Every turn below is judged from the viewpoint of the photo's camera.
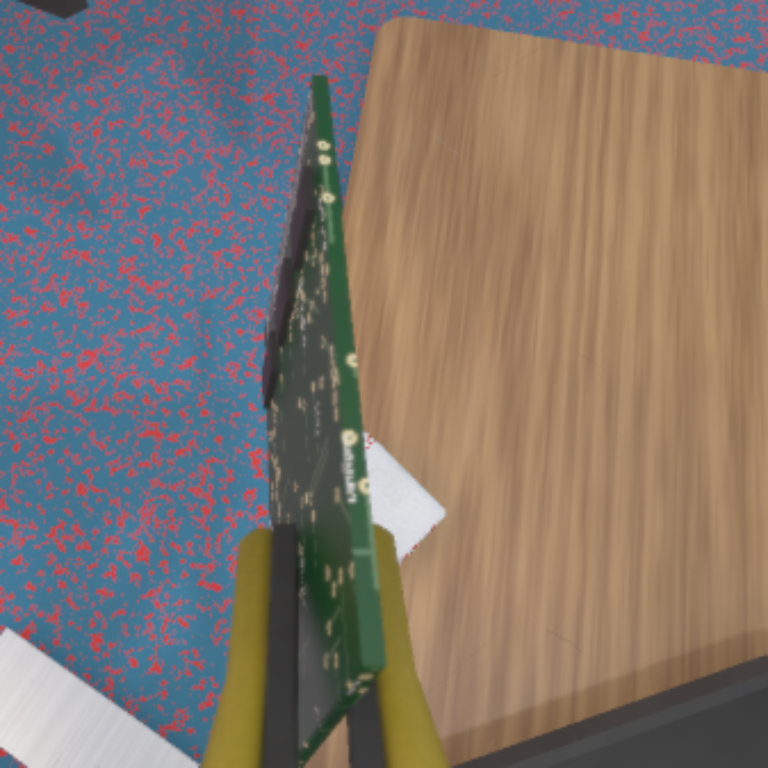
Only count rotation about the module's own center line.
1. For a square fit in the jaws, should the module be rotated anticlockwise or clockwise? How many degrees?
10° anticlockwise
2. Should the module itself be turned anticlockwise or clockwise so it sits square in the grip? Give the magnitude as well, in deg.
10° anticlockwise
